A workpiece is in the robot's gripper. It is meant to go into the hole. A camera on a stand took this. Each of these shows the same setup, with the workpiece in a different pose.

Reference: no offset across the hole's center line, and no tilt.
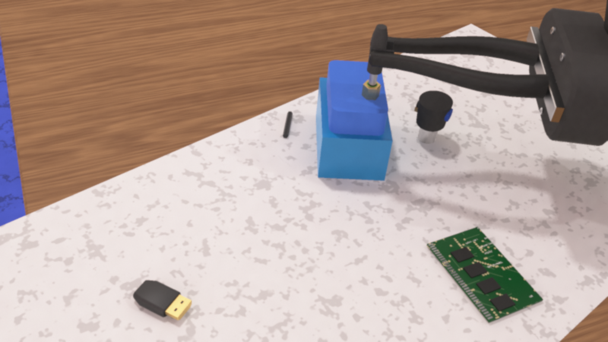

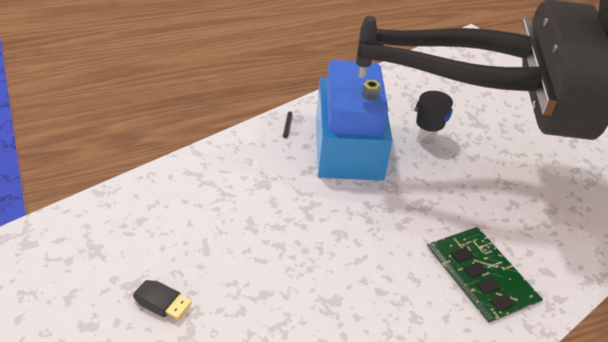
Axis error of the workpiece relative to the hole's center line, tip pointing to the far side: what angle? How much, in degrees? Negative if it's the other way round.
2
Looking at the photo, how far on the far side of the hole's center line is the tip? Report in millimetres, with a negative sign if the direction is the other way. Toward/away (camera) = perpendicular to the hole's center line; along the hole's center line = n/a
-5.8
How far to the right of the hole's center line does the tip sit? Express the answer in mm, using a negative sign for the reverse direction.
-8.2
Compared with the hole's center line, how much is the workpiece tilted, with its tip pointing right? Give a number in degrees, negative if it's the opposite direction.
0
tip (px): [361, 76]
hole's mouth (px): [372, 84]
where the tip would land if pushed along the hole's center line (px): [359, 86]
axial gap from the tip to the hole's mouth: 8.7 mm
